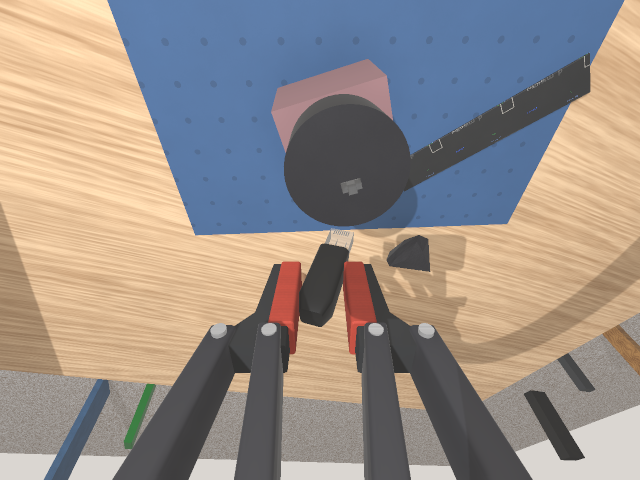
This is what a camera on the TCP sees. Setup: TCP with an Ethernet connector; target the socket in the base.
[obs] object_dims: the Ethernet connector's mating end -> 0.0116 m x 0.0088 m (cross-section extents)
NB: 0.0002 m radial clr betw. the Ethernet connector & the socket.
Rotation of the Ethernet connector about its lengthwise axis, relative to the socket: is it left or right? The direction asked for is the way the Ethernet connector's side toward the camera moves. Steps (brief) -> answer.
Across its tip, its midline runs from x=331, y=232 to x=353, y=236
Matched to the socket, that would run from x=331, y=235 to x=353, y=234
So it's rolled about 16° right
=> right

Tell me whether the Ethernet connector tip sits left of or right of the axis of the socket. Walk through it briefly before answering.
Tip at x=342, y=234, socket at x=351, y=185
Gap along the axis ≈ 36.4 mm
Pushed straight in, it lands at x=337, y=202
Its miss has a component of 17.0 px left
Scale that way ≈ 1.67 px/mm
Offset = 17.0 / 1.67 = 10.2 mm
=> left

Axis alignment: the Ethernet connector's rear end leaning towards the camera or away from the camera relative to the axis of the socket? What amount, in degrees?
5 degrees away

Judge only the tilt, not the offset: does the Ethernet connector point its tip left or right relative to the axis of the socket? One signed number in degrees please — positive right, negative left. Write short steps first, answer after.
Tip at x=342, y=234
30 mm back along its center line: x=325, y=280
If it were straight, that would be at x=348, y=274
The difference has a component of 24.4 px left
At about 2.37 px/mm, that's 24.4 / 2.37 = 10.3 mm
Its rear end leans asin(10.3 / 30) = 20° that way, so its tip points right
=> 20

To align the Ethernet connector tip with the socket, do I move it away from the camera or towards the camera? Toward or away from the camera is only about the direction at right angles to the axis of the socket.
towards

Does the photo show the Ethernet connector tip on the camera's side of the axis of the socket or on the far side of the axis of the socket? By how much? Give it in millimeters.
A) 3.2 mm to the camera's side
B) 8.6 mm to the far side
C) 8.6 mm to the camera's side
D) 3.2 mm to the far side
B

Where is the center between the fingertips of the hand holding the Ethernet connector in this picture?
x=322, y=275

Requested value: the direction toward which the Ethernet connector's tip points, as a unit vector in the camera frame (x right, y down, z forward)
[0.29, -0.64, 0.71]
